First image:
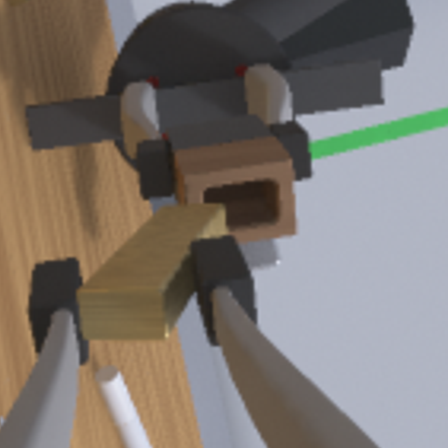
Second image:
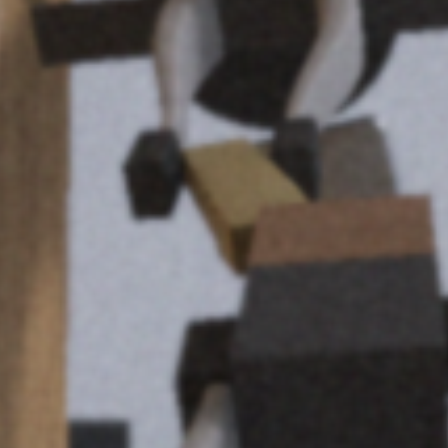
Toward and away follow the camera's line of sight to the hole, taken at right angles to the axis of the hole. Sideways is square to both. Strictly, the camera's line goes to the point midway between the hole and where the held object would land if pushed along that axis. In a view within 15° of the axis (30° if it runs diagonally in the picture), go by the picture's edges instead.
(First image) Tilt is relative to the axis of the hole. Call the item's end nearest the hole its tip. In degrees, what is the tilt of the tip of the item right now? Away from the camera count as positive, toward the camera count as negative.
+15°
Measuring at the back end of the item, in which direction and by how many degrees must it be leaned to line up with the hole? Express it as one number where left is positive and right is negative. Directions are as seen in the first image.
-15°
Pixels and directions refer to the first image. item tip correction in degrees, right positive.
-15
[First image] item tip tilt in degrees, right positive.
15
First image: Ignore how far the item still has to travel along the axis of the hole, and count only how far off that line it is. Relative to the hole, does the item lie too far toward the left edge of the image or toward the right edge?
It lies too far toward the left edge.
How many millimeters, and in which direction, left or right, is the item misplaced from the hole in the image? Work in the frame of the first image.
11 mm, left
